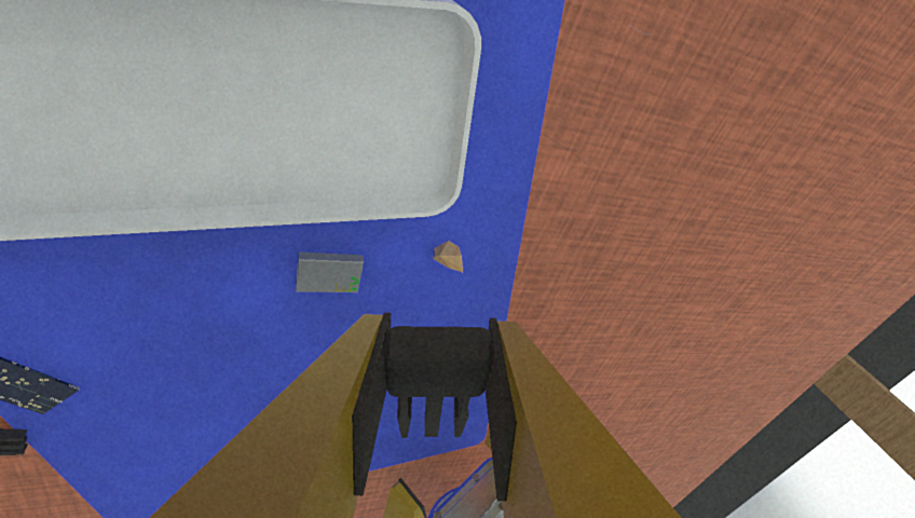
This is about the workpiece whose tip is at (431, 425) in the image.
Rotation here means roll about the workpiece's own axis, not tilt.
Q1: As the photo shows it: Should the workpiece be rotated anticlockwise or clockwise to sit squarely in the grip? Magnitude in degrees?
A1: 4 deg clockwise
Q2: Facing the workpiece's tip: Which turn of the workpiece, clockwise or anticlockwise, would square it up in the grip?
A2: Anticlockwise
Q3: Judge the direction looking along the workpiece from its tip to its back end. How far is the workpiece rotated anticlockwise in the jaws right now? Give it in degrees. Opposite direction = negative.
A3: -4
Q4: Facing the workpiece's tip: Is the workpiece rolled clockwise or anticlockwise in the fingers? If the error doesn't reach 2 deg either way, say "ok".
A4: Clockwise
